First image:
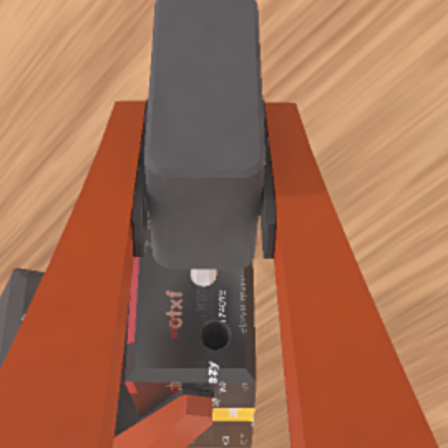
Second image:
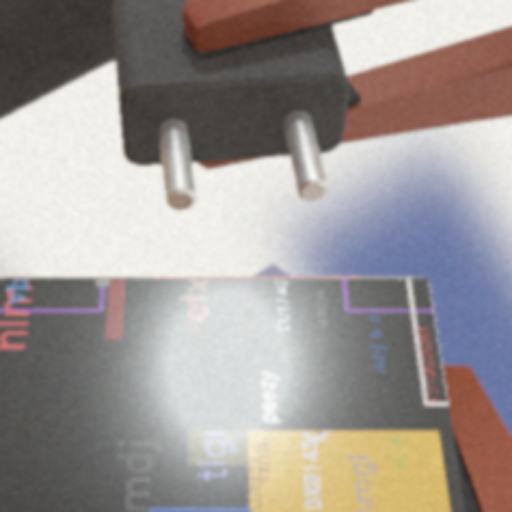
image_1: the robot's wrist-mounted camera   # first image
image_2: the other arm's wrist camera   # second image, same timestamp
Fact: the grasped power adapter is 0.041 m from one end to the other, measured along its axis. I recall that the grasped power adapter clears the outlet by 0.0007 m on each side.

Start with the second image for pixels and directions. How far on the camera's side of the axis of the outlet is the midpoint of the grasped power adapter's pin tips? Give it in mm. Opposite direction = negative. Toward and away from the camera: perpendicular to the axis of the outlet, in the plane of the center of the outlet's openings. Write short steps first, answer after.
The second image: tip at (247, 197), outlet at (261, 354)
The first image: tip at (203, 228), outlet at (214, 290)
Let g be the gap along the axis, d the offset away from the second image's camera, and s the offset to the right in the second image
s ≈ -1.2 mm
In the second image it looks 22.5 mm out along the axis: 0.82 g - 0.58 d = 22.5
In the first image it looks -1.3 mm across the axis (right is positive): 0.99 d - 0.11 s = -1.3
Solving: g = 26.4 mm, d = -1.4 mm
Final answer: 1.4

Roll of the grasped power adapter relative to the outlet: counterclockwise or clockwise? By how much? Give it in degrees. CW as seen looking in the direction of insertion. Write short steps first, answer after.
Across its tip, its midline runs from (166, 203) to (327, 191)
Matched to the outlet, that would run from (166, 203) to (327, 191)
So it's rolled about 0°
Final answer: 0°

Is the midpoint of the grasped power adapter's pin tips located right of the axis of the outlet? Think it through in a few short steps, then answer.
Tip at (247, 197), outlet at (261, 354)
Gap along the axis ≈ 26.6 mm
Pushed straight in, it lands at (252, 348)
Its miss has a component of 9.1 px left
Scale that way ≈ 7.78 px/mm
Offset = 9.1 / 7.78 = 1.2 mm
Final answer: No

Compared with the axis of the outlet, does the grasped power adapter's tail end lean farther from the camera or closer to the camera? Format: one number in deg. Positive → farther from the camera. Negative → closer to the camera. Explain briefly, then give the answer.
Tip at (247, 197)
30 mm back along its center line: (224, 67)
If it were straight, that would be at (243, 60)
The difference has a component of 5.1 px farther from the camera
At about 5.07 px/mm, that's 5.1 / 5.07 = 1.0 mm
Its tail end leans asin(1.0 / 30) = 2° that way, so its tip points closer to the camera
Final answer: 2

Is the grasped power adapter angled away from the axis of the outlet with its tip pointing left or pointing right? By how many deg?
Right, 6°

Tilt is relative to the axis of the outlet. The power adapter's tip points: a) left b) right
b
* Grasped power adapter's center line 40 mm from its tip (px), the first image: (205, 77)
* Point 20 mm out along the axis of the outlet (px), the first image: (212, 250)
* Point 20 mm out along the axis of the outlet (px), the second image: (257, 238)
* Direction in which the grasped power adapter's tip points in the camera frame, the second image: [0.10, 0.79, -0.60]
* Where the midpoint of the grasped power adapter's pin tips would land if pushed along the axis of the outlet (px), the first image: (208, 284)

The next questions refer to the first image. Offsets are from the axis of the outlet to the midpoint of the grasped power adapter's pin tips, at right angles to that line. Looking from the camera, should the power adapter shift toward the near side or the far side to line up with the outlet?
Near side

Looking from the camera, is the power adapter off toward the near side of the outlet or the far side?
Far side
